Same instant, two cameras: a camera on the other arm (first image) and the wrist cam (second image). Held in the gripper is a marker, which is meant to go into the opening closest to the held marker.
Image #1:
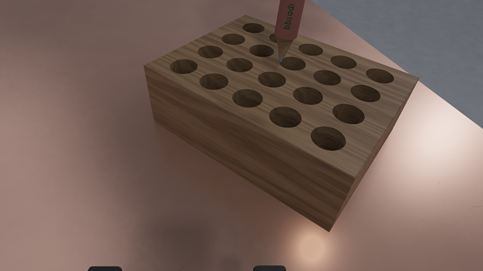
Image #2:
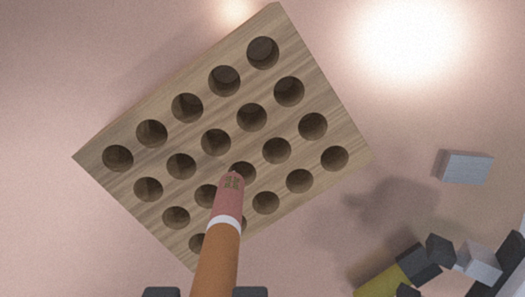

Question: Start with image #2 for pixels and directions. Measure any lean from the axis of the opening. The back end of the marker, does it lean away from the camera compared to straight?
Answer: No
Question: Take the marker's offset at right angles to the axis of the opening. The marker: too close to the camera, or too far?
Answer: Too close
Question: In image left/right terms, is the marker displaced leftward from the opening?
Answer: Yes
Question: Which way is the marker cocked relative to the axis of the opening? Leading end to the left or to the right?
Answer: Right
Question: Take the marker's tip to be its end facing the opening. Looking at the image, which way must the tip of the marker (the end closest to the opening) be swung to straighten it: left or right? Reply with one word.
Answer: left
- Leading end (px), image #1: (280, 61)
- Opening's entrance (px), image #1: (271, 79)
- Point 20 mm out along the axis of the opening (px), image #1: (275, 53)
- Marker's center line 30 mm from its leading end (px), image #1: (289, 17)
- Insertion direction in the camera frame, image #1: [-0.05, 0.72, 0.69]
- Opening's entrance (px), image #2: (242, 174)
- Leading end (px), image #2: (234, 171)
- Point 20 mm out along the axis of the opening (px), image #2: (242, 188)
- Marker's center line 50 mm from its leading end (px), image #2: (227, 209)
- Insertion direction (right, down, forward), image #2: [-0.08, -0.37, 0.92]
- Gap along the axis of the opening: 10 mm
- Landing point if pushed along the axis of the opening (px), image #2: (234, 165)
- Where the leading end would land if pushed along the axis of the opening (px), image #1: (278, 74)
